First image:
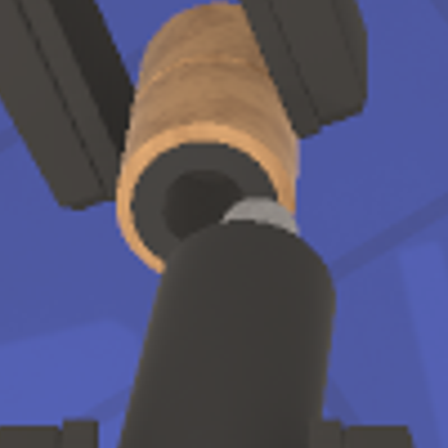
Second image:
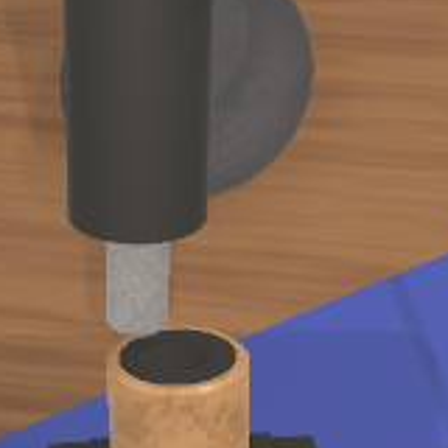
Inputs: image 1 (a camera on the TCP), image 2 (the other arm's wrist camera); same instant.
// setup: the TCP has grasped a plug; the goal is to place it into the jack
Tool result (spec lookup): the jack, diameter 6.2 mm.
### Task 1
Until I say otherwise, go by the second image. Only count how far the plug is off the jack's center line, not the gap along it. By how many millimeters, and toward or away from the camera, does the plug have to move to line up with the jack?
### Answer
2 mm toward the camera.
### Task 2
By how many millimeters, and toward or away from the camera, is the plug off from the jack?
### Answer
2 mm away from the camera.
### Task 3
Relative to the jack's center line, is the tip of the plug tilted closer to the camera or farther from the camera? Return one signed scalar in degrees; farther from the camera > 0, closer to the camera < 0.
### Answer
1
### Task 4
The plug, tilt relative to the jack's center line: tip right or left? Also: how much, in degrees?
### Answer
2° left
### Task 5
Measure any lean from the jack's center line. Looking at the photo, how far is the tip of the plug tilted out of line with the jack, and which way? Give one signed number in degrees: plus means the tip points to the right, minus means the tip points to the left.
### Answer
-2°
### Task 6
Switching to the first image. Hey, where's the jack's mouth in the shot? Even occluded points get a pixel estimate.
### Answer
(204, 208)
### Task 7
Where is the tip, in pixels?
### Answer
(260, 228)
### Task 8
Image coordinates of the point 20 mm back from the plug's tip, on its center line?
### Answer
(234, 365)
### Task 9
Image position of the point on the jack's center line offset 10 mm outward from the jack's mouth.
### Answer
(196, 272)
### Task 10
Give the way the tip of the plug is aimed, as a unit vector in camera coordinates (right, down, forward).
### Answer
[0.12, -0.52, 0.84]
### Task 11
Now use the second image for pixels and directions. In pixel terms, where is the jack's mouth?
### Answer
(177, 356)
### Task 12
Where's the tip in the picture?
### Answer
(137, 328)
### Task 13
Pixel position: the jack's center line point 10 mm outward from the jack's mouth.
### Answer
(174, 253)
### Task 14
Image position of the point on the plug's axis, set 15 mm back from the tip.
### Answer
(137, 171)
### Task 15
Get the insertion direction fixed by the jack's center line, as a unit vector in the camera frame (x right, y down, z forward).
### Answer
[0.03, 0.84, 0.54]
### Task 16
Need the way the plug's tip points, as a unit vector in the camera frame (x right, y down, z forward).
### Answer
[-0.01, 0.83, 0.55]
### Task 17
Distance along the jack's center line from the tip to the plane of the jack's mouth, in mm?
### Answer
2 mm
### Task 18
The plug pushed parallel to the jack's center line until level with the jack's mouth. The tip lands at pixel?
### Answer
(138, 347)
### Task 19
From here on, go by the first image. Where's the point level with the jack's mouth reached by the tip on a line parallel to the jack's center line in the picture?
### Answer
(261, 216)
